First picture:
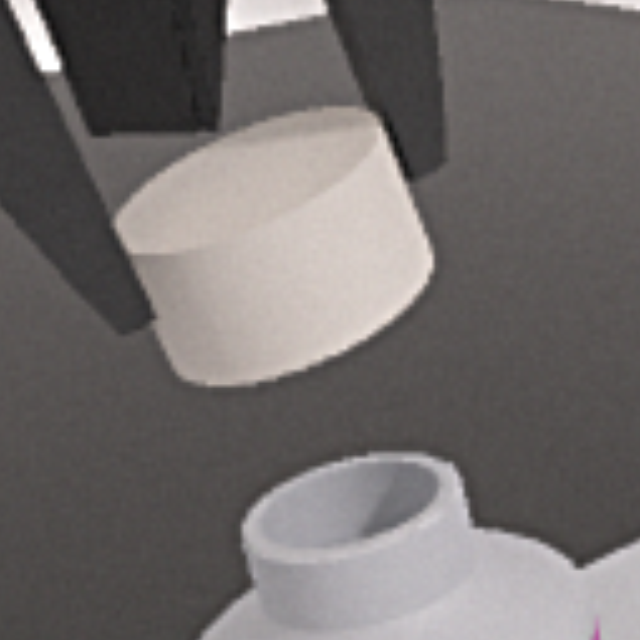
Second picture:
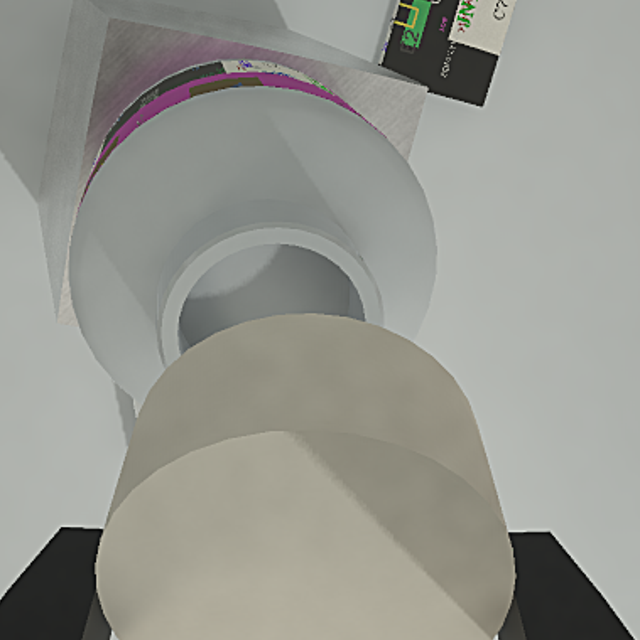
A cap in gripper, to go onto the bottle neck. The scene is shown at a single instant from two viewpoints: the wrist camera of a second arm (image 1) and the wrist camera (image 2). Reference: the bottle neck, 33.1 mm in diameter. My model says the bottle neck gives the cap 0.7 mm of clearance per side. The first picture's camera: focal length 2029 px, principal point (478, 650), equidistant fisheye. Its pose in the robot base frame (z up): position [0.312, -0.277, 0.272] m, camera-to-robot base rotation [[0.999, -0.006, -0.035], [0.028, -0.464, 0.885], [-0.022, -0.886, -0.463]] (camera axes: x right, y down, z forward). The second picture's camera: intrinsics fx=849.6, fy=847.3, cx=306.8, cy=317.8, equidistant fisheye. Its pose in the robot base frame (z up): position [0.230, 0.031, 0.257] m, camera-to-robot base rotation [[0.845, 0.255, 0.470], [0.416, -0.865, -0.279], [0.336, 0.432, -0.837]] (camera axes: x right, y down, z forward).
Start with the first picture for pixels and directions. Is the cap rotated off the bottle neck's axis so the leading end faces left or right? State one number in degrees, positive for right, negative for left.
+8
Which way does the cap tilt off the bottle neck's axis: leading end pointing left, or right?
Right
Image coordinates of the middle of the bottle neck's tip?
(349, 502)
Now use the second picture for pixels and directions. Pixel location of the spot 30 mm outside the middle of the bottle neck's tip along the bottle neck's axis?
(304, 446)
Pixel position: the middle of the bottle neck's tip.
(272, 333)
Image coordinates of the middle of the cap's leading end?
(306, 468)
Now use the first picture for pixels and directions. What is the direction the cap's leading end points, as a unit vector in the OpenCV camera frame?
[0.33, 0.76, 0.56]
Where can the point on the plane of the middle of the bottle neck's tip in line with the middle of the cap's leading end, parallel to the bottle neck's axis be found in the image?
(354, 507)
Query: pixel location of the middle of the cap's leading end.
(301, 306)
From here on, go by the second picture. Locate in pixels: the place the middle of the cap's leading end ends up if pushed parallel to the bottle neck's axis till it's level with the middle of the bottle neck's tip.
(272, 345)
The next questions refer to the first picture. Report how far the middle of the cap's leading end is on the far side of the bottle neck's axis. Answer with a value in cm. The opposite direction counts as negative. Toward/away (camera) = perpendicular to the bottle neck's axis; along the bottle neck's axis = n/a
-0.2
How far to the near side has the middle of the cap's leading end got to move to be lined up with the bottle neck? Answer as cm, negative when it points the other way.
-0.2
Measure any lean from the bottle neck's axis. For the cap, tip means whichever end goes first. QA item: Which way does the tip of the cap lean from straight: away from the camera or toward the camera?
The tip leans 5° away from the camera.
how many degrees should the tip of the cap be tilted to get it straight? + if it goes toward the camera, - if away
+5°
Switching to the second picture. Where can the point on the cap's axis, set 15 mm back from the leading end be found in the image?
(305, 559)
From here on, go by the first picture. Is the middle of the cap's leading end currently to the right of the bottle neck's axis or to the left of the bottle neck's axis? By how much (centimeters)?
0.0 cm
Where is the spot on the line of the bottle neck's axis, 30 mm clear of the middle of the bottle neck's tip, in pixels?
(298, 312)
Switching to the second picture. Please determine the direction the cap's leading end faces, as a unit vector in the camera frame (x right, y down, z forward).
[0.00, -0.46, 0.89]
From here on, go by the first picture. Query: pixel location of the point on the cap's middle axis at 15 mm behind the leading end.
(260, 213)
